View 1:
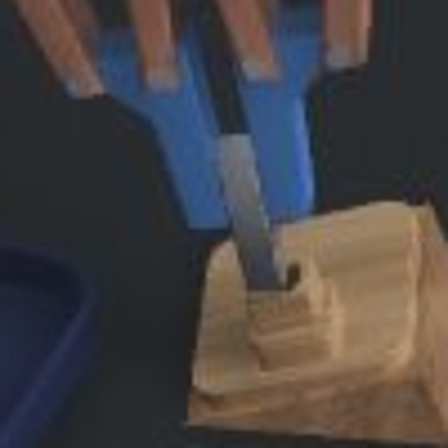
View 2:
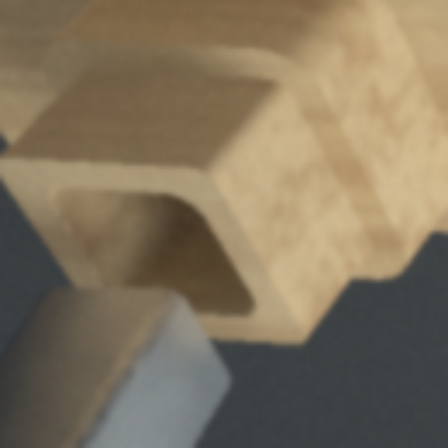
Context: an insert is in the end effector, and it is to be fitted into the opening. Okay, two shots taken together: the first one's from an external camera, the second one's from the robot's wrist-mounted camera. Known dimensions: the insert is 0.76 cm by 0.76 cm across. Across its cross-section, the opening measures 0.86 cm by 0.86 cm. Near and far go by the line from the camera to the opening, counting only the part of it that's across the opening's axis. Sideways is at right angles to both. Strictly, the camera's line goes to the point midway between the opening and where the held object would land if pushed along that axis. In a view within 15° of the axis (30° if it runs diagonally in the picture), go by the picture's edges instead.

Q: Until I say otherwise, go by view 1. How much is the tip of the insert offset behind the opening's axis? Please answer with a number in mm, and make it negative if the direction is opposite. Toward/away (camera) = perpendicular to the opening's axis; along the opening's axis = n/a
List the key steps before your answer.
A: View 1: leading end at (267, 278), opening at (277, 279)
View 2: leading end at (138, 339), opening at (154, 253)
Let g be the gap along the axis, d the offset away from view 1's camera, and s the offset to the right in view 1
s ≈ -1.7 mm
In view 1 it looks 1.0 mm out along the axis: 0.83 g + 0.56 d = 1.0
In view 2 it looks 2.1 mm across the axis (right is positive): -0.92 d + 0.4 s = 2.1
Solving: g = 3.2 mm, d = -3.0 mm
Answer: -3.0
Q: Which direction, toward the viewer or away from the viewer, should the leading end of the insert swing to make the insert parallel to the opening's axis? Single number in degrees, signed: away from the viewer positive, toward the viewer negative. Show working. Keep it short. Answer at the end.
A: Leading end at (267, 278)
30 mm back along its center line: (235, 150)
If it were straight, that would be at (215, 154)
The difference has a component of 2.9 px toward the viewer
At about 2.8 px/mm, that's 2.9 / 2.8 = 1.0 mm
Its tail end leans asin(1.0 / 30) = 2° that way, so its leading end points away from the viewer
Answer: -2
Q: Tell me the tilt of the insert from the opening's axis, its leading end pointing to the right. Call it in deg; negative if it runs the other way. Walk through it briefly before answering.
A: Leading end at (267, 278)
30 mm back along its center line: (235, 150)
If it were straight, that would be at (215, 154)
The difference has a component of 20.5 px to the right
At about 5.43 px/mm, that's 20.5 / 5.43 = 3.8 mm
Its tail end leans asin(3.8 / 30) = 7° that way, so its leading end points to the left
Answer: -7
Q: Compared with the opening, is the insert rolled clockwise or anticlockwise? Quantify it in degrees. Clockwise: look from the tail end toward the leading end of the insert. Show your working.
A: Across its leading end, its midline runs from (247, 279) to (286, 276)
Matched to the opening, that would run from (247, 280) to (286, 276)
So it's rolled about 2° clockwise
Answer: 2° clockwise
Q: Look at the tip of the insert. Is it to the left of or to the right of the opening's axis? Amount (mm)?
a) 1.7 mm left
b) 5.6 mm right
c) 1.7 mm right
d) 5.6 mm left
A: a
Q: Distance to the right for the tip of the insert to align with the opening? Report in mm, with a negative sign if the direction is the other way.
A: 1.7
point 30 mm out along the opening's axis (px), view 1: (226, 156)
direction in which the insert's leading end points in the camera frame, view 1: [0.24, 0.78, 0.58]
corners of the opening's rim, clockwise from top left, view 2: (40, 188), (190, 196), (263, 316), (120, 308)
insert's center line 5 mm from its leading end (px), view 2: (97, 404)
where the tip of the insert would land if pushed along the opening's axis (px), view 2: (171, 299)
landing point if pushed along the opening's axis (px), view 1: (272, 291)
